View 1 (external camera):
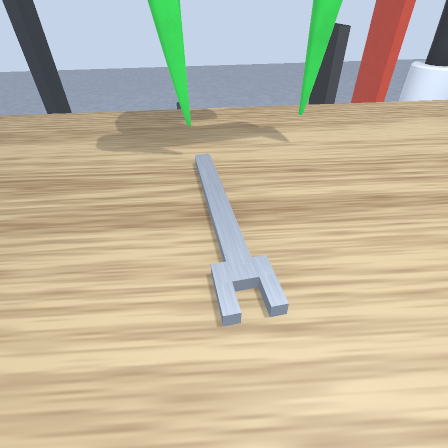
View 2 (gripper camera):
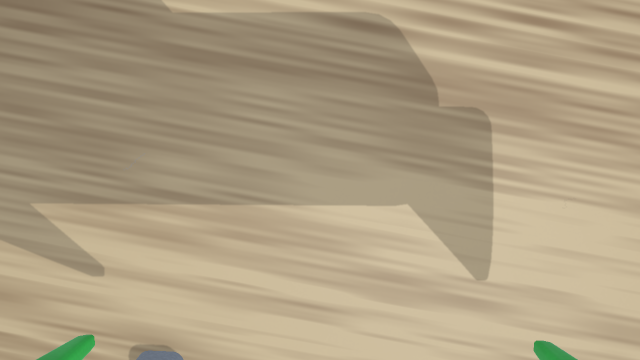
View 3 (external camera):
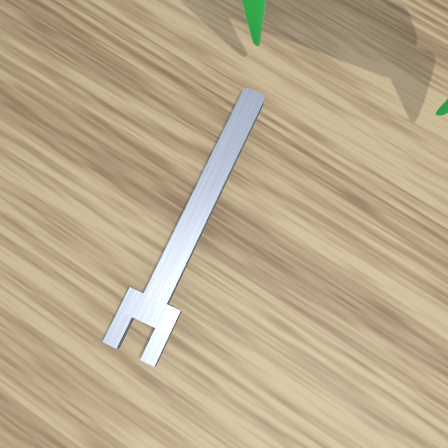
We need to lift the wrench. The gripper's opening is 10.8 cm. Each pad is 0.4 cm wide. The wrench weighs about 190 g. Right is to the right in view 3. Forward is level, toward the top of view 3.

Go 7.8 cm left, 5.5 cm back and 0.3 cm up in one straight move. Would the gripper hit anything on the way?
No.
